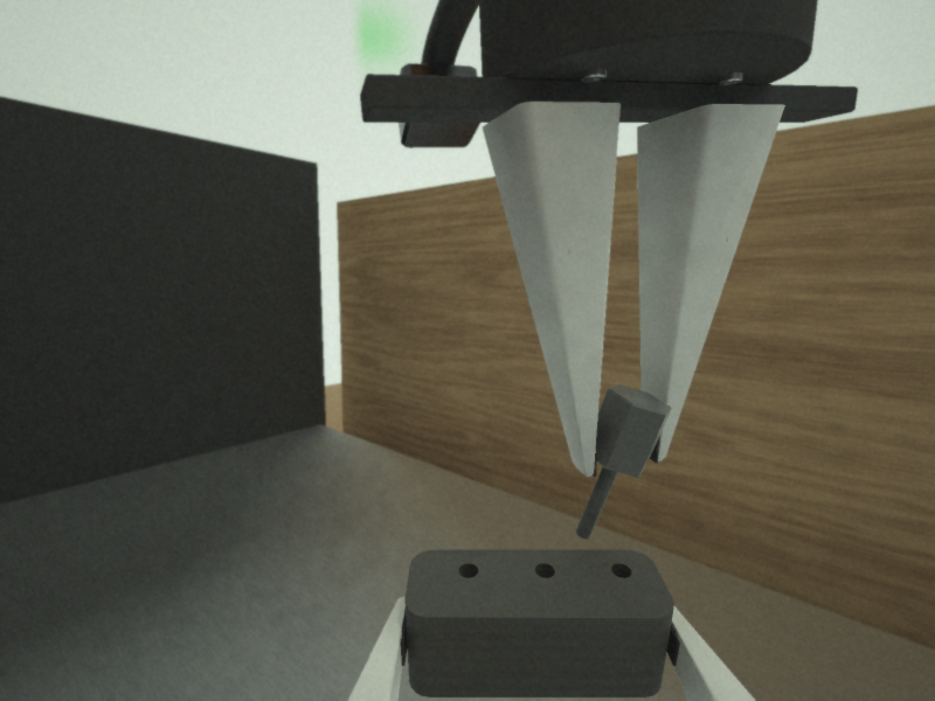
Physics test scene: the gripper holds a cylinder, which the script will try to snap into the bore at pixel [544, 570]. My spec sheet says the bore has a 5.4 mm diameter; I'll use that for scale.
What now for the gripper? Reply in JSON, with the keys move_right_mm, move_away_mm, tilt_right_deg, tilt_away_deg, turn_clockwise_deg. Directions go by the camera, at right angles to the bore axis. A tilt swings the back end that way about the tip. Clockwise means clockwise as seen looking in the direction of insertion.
{"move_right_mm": -9.7, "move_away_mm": -16.5, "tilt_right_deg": -15, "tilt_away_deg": -5, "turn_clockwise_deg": 0}
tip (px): [582, 534]
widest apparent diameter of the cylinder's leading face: 16 px
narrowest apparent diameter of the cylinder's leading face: 8 px
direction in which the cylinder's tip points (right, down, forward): [-0.28, 0.92, 0.27]
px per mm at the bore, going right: 3.8
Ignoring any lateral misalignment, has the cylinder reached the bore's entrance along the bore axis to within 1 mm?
yes
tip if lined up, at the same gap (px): [545, 568]
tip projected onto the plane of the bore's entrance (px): [582, 536]
